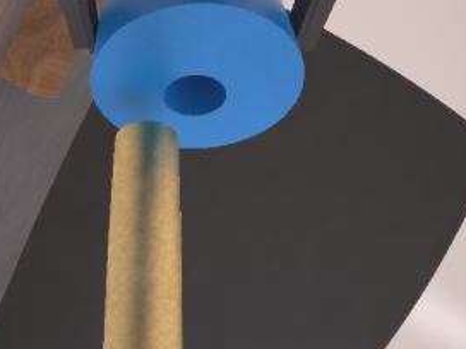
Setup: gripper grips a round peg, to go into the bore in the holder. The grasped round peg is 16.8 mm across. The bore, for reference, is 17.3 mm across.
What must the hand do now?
Shift the round peg 13.2 mm right and 4.8 mm closer to the camera. Then guide it straight in.
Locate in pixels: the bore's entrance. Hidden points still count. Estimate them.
(195,96)
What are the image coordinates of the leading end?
(147,134)
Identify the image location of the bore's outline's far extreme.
(193,115)
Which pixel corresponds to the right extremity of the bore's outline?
(226,96)
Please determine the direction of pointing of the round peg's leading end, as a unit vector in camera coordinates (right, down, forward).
[0.00, -0.86, 0.51]
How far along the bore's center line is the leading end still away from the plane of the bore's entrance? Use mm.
9.1 mm
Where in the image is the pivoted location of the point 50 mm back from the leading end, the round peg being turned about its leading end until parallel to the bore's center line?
(143,325)
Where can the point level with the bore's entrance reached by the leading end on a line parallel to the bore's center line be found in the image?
(147,108)
